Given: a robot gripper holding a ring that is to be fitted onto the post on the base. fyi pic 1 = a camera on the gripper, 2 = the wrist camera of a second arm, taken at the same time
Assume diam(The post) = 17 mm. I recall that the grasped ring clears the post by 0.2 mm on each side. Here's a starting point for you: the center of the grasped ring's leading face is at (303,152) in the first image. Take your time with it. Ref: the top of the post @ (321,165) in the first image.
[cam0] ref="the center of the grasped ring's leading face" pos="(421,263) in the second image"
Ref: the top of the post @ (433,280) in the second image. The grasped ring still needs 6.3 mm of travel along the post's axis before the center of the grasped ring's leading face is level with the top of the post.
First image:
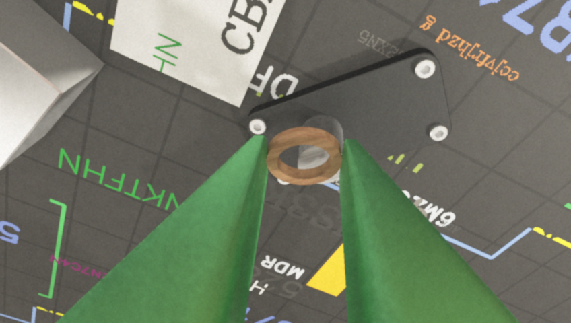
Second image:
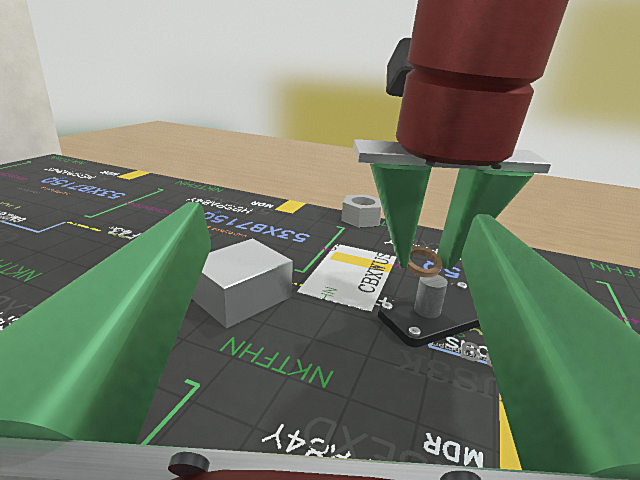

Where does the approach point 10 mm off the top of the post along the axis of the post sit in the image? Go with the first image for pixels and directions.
(321,182)

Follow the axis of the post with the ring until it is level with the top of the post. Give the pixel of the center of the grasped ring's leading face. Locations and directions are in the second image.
(419,272)

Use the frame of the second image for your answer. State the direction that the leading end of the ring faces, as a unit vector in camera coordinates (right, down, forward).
[-0.13, 0.74, 0.65]

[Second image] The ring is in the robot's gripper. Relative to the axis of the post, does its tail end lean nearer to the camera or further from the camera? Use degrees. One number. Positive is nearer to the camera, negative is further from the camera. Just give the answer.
13

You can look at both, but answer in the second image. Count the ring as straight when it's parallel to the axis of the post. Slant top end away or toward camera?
away

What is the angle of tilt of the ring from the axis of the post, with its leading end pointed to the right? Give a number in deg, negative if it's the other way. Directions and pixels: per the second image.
-10

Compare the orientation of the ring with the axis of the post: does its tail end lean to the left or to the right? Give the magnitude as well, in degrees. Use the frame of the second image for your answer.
10° right

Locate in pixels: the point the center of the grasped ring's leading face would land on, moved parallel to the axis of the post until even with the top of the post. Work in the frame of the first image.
(304,142)

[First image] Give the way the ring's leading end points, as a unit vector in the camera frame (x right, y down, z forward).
[0.01, -0.78, 0.63]

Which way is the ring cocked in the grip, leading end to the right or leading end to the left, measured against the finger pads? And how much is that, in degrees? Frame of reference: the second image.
Can't tell exactly from this view: probably between 26° left and 8° right. I'd look again from closer, or from another side.

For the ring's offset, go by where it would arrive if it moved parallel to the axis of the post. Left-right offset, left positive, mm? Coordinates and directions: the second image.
9.3 mm

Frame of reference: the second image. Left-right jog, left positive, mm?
-9.3 mm

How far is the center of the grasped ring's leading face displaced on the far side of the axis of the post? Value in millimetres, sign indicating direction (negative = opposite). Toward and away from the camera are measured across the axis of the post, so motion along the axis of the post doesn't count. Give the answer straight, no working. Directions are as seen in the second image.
6.0

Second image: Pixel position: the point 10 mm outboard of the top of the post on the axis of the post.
(436,266)

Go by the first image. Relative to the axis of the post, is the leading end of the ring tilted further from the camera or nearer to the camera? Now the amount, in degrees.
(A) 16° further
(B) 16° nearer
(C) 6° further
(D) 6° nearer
B
